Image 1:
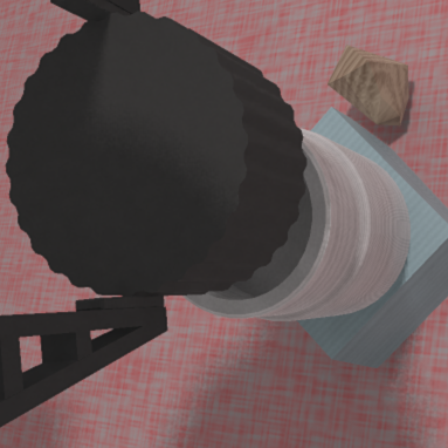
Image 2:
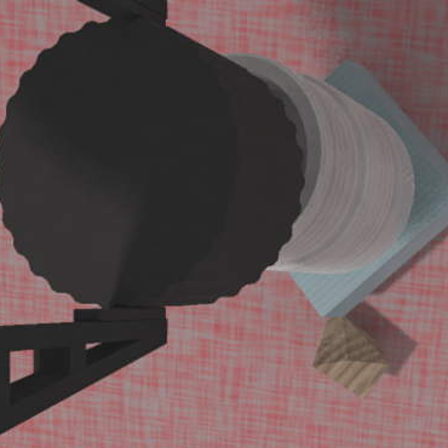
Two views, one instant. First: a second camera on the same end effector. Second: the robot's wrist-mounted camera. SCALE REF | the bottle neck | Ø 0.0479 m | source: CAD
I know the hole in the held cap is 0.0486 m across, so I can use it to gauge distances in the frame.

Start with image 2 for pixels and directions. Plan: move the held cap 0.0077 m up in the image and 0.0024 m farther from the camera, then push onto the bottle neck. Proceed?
Yes. It's already straight, so go ahead.
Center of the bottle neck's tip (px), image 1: [235, 216]
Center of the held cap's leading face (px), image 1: [195, 173]
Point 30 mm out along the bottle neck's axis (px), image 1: [156, 203]
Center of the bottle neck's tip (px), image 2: [229, 155]
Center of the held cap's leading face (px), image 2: [191, 181]
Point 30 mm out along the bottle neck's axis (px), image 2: [143, 128]
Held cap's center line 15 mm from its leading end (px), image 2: [145, 170]
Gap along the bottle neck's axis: 0.0148 m
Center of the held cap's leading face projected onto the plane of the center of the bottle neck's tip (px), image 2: [230, 190]
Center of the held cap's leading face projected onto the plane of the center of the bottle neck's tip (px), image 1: [231, 182]

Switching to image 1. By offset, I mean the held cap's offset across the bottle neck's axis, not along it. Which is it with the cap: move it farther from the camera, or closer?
Move it closer to the camera, 2.7 mm.
